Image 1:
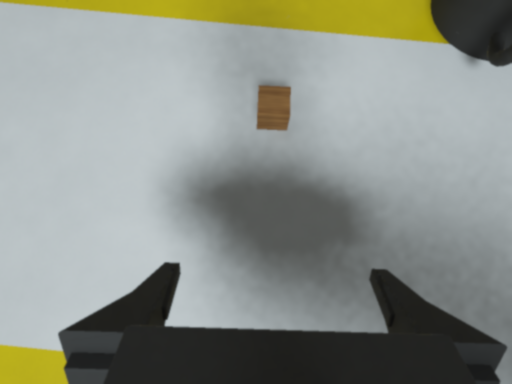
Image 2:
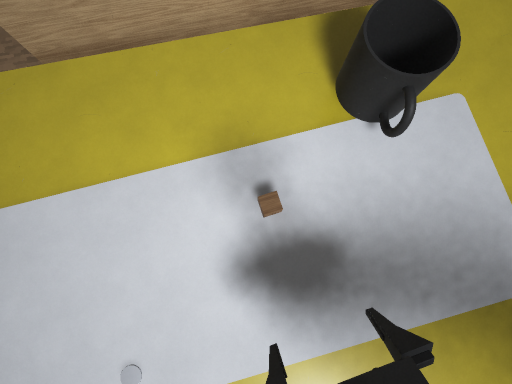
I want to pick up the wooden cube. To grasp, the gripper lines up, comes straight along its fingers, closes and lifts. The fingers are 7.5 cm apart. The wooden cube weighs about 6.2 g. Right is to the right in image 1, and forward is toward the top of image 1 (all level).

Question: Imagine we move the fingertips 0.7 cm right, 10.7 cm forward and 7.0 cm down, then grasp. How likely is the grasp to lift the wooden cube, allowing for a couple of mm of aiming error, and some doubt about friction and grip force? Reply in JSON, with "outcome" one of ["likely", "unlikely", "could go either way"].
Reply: {"outcome": "could go either way"}
